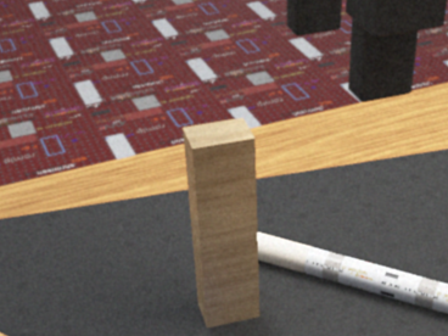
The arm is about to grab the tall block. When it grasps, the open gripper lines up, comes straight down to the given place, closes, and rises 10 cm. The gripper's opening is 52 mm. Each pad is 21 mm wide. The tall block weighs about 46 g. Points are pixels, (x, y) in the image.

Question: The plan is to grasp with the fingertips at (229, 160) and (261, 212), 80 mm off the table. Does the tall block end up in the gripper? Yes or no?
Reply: Yes
